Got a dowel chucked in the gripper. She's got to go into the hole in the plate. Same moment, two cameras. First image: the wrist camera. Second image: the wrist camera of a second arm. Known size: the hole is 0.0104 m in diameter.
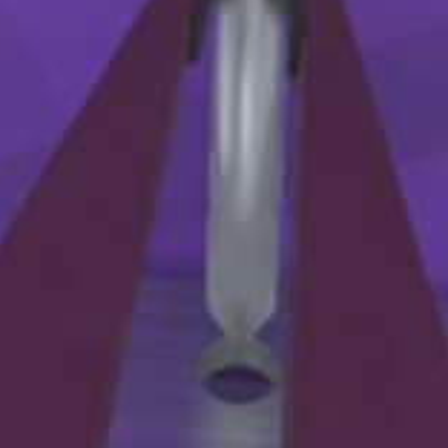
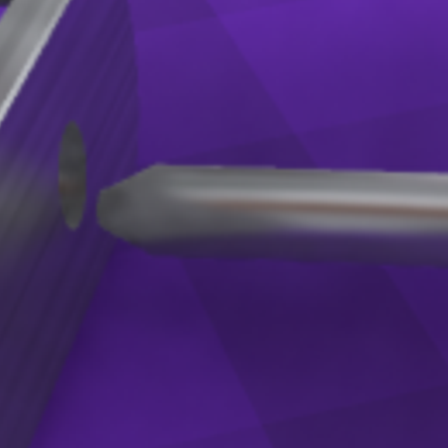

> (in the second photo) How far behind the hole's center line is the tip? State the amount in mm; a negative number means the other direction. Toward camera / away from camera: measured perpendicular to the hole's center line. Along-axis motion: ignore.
2
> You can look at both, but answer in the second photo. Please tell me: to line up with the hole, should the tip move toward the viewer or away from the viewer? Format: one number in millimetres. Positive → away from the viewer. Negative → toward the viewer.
-2
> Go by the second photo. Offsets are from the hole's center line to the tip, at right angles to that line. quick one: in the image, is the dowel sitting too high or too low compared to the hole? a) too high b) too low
b
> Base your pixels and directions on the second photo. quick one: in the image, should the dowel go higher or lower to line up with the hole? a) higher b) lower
a
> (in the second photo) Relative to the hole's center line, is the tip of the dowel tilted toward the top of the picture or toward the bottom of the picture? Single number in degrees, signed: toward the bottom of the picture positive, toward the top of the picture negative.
-2.2
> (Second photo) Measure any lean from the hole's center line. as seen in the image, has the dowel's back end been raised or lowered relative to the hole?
it's been lowered.
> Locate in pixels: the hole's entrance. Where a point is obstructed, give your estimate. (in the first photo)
[238, 368]
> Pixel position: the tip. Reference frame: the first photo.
[240, 332]
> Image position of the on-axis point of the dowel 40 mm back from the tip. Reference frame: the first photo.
[249, 70]
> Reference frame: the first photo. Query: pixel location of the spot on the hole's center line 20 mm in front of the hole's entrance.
[241, 249]
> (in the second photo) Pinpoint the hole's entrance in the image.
[73, 175]
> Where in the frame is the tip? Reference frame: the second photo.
[101, 208]
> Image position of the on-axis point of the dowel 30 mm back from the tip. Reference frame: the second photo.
[410, 219]
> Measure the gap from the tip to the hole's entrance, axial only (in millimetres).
2 mm
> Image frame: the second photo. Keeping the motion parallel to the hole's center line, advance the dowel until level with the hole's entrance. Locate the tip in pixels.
[78, 208]
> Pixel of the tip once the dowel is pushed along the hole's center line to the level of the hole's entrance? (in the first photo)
[239, 345]
